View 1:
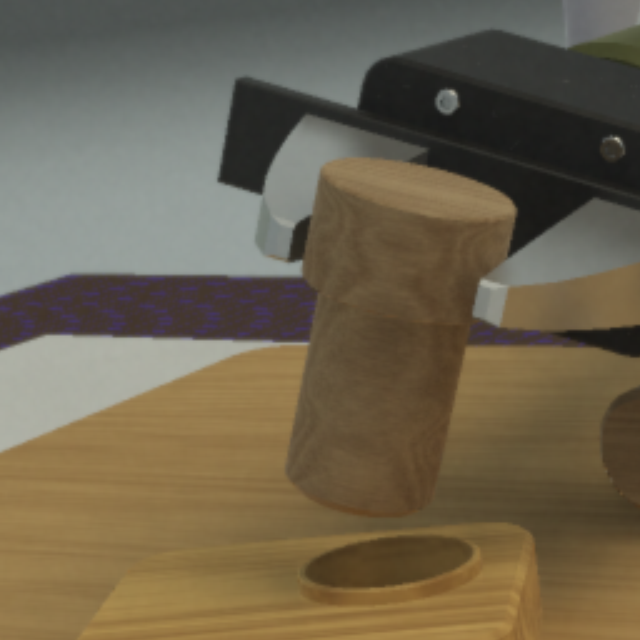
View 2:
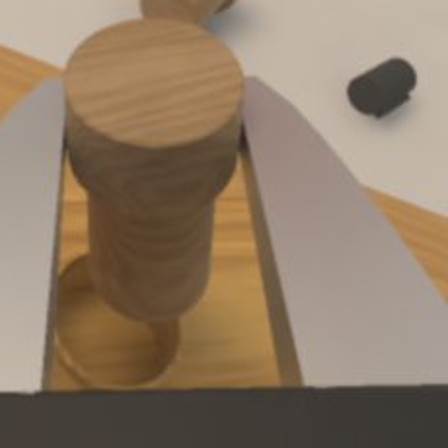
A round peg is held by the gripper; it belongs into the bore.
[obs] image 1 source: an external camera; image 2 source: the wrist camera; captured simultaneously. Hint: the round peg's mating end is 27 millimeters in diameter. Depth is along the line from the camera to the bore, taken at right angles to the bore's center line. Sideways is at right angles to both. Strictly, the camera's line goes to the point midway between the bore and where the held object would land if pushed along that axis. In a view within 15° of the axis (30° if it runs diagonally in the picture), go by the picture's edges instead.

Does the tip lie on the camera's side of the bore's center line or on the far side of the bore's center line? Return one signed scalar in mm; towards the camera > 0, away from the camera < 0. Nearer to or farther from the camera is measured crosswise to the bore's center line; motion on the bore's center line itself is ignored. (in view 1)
0.9
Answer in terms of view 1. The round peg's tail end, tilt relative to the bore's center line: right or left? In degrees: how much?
Right, 18°
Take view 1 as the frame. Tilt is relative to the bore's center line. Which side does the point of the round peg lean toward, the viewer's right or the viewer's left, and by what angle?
The viewer's left, 18°
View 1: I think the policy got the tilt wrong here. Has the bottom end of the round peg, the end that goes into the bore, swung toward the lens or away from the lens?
away
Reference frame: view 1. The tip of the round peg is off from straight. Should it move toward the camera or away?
toward
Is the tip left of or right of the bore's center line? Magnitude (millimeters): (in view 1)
Left, 4.0 mm
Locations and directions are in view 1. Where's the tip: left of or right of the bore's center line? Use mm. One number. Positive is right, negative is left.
-4.0
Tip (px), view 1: (357, 492)
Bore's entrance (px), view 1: (389, 561)
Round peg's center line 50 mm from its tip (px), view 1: (411, 224)
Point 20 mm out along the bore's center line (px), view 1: (374, 454)
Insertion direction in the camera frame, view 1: [0.11, 0.95, 0.29]
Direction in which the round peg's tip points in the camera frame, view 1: [-0.22, 0.91, 0.35]
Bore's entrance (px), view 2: (116, 313)
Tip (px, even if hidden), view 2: (149, 267)
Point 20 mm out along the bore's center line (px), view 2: (145, 256)
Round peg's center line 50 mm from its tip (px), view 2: (153, 100)
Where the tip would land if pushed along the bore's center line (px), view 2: (129, 305)
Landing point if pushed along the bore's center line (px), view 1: (367, 565)
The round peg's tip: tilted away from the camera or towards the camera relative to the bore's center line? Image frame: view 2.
Away
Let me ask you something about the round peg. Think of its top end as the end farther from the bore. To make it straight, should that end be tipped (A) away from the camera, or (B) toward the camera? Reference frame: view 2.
A
